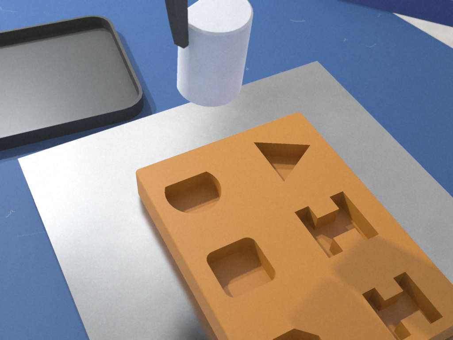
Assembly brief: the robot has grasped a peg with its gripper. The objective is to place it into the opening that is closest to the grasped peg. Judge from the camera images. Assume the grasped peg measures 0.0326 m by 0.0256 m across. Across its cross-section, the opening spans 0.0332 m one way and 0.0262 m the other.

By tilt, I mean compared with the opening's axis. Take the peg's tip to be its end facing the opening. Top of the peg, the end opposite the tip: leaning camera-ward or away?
Camera-ward
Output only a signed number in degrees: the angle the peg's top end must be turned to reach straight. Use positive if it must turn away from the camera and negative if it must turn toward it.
5.7
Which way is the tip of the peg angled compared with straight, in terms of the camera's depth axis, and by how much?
Away from the camera, 5.7°
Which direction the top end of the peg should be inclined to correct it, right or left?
It should be inclined to the left.
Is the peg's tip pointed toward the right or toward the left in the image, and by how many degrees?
Toward the left, 2.8°
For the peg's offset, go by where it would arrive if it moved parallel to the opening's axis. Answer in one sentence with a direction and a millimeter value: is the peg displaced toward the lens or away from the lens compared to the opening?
It is displaced 11 mm away from the lens.
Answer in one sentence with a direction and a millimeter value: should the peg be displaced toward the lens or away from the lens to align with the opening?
It should be displaced 11 mm toward the lens.
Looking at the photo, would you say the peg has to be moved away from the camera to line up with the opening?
No
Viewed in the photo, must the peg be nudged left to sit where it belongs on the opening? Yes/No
Yes
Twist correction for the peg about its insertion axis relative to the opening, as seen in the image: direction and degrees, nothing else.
clockwise 22.4°
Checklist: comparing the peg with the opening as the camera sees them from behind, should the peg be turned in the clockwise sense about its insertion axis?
Yes
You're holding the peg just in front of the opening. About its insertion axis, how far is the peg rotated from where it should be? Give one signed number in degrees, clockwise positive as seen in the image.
-22.4°
